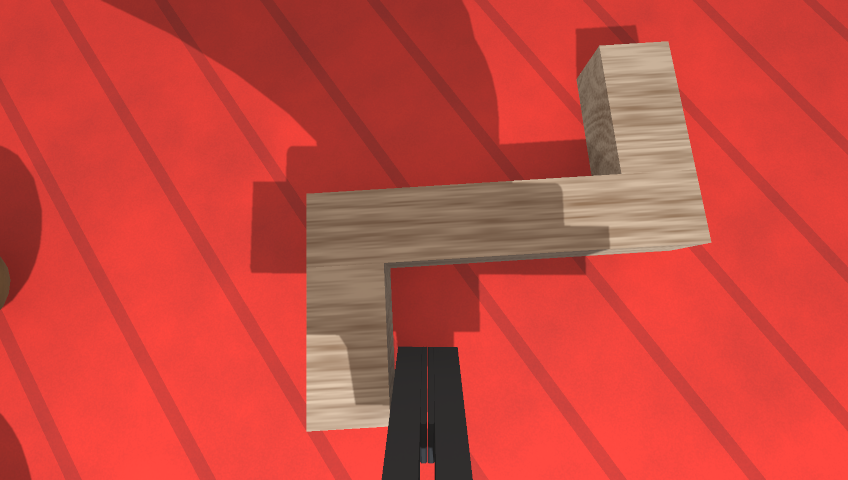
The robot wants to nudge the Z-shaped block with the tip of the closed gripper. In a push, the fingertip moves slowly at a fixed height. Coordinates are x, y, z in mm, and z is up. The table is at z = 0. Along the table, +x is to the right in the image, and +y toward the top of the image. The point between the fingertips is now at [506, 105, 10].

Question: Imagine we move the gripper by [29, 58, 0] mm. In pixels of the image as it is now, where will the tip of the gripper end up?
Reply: [497, 216]

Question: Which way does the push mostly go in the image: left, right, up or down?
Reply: up

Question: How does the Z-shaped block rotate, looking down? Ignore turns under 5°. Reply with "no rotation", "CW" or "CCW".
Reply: no rotation

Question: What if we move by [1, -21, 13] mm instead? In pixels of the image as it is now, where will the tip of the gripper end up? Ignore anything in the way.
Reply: [429, 440]

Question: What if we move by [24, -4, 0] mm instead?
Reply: [492, 376]
